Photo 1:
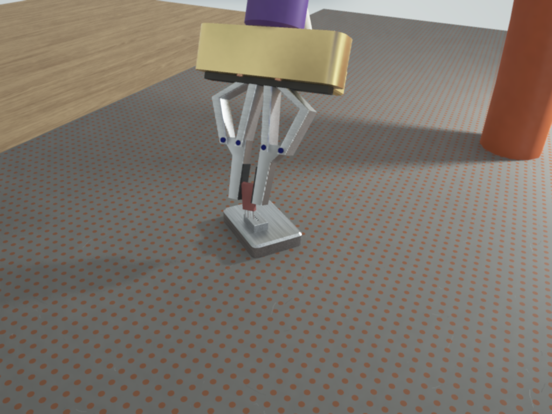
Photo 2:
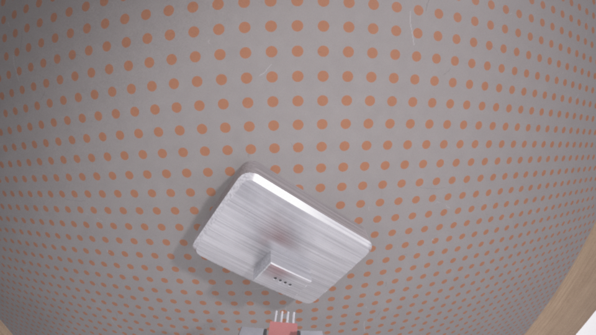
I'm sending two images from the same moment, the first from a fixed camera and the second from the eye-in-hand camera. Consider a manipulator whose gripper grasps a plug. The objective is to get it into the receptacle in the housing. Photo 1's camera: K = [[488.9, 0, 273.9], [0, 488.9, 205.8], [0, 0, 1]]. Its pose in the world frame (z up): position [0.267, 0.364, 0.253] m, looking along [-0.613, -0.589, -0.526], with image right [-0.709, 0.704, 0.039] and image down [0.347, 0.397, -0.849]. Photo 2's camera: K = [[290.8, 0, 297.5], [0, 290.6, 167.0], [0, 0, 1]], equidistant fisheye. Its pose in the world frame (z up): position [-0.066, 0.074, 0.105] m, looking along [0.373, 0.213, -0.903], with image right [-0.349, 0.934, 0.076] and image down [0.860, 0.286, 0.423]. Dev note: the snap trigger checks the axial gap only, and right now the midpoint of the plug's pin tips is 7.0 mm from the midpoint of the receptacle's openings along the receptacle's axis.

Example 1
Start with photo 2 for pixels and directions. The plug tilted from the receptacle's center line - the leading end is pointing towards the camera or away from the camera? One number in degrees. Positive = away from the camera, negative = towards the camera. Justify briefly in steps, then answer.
If it were straight, the plug would be seen about 54° from end-on
It's seen about 47° from end-on
Its tail end leans 54 - 47 = 7° towards the camera, so its leading end points away from the camera
Final answer: 7

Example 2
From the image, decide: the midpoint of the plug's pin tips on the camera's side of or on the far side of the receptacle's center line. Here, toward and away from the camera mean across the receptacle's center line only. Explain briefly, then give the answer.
Photo 2: leading end at [285, 311], receptacle at [282, 281]
Photo 1: leading end at [249, 218], receptacle at [255, 217]
Let g be the gap along the axis, d the offset away from photo 2's camera, and s the offset to the right in photo 2
s ≈ 0.3 mm
In photo 2 it looks 13.6 mm out along the axis: 0.74 g + 0.67 d = 13.6
In photo 1 it looks -0.4 mm out along the axis: 0.84 g - 0.49 d - 0.24 s = -0.4
Solving: g = 7.0 mm, d = 12.6 mm
Final answer: Far side

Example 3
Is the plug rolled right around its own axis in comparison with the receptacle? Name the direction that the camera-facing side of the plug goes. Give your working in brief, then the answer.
Across its leading end, its midline runs from [275, 311] to [294, 312]
Matched to the receptacle, that would run from [277, 307] to [293, 316]
So it's rolled about 33° left
Final answer: No
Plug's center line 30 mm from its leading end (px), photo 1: [248, 184]
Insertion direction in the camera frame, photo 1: [-0.04, 0.85, 0.53]
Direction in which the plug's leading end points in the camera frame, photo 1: [0.02, 0.92, 0.39]
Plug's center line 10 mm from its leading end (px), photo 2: [283, 328]
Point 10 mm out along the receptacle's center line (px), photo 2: [283, 299]
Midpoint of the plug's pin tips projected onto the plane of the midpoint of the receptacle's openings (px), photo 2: [284, 299]
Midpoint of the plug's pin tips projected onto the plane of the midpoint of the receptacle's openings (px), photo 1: [249, 225]

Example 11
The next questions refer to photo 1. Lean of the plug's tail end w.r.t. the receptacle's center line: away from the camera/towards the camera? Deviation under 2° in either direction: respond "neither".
Away

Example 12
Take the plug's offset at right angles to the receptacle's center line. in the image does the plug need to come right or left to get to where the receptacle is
right

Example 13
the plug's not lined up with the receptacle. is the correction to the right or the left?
to the right
